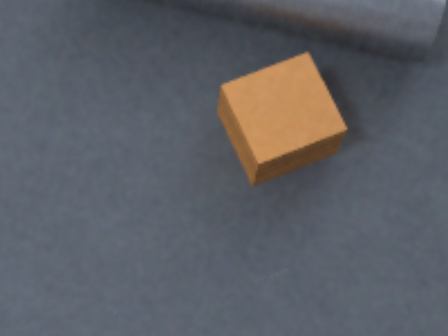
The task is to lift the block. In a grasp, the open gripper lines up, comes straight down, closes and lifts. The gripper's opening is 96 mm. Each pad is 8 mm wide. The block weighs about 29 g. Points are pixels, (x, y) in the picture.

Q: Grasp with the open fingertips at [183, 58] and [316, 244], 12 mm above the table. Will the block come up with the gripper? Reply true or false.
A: true
